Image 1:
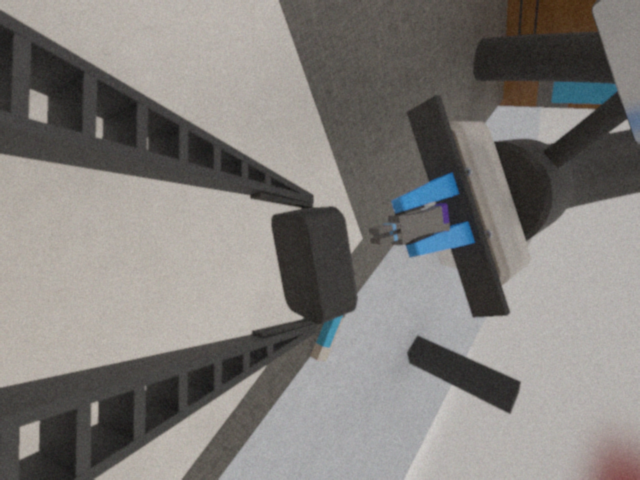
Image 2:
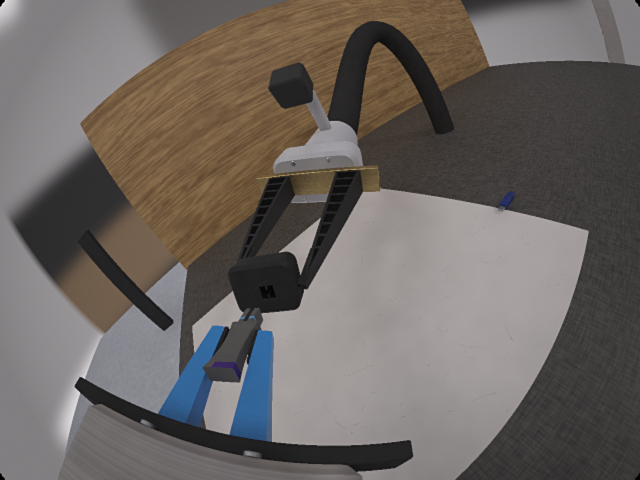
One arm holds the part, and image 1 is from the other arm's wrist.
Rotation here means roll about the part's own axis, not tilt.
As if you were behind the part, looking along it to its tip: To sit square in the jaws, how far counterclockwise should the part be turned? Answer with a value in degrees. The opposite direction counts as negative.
-12
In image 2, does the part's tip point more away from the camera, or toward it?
Away
